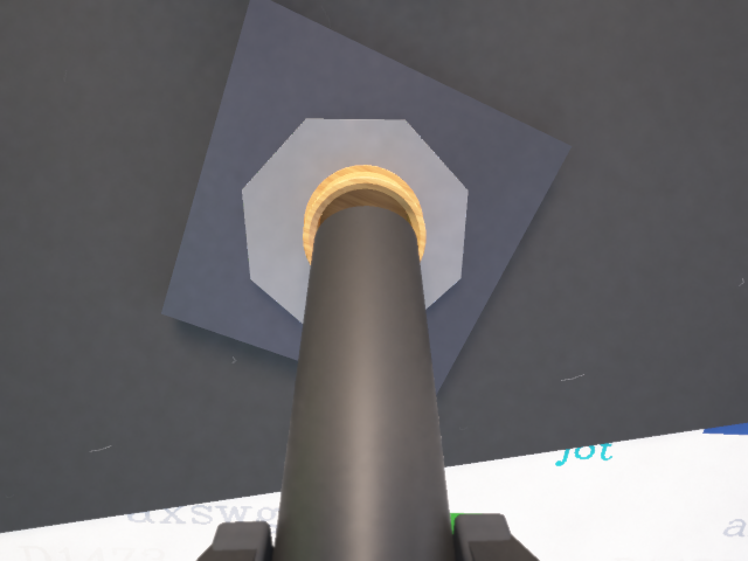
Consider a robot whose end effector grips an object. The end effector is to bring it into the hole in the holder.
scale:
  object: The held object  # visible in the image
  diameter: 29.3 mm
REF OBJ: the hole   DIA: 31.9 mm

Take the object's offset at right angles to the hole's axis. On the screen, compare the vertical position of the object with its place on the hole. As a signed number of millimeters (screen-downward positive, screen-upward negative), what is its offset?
-1.8 mm
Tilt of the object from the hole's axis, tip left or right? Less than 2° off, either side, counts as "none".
none
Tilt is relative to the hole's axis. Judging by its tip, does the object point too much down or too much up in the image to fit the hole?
up
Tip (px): x=365, y=247
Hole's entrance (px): x=364, y=240
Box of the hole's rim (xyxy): [315, 189, 414, 286]
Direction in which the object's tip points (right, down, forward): [-0.01, -0.74, 0.67]
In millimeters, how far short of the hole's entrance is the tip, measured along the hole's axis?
Can't tell exactly when looking along the axis: probably 13 to 28 mm. A side view would settle it.
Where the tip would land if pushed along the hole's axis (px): x=364, y=234
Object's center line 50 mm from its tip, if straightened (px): x=371, y=322
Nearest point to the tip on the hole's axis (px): x=365, y=253
